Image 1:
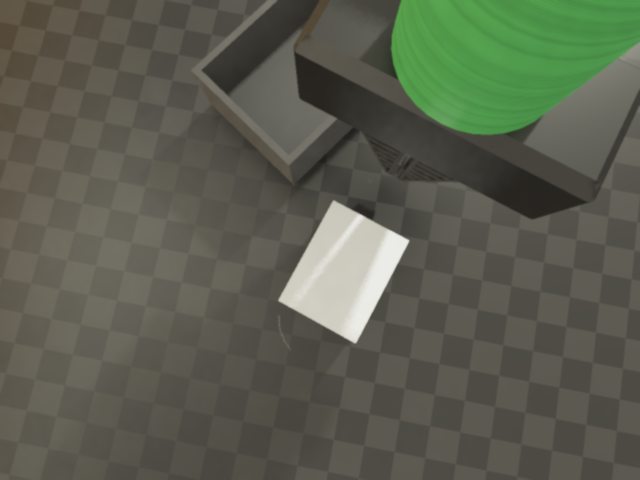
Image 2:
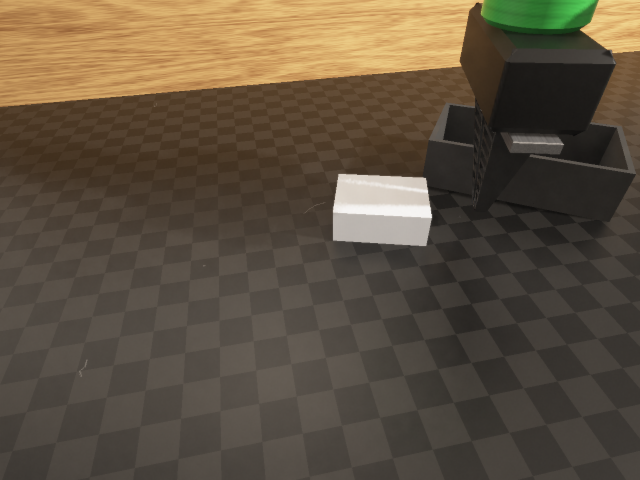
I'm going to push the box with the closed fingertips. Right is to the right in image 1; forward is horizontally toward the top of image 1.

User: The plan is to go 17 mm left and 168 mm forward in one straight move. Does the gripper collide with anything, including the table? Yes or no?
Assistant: Yes
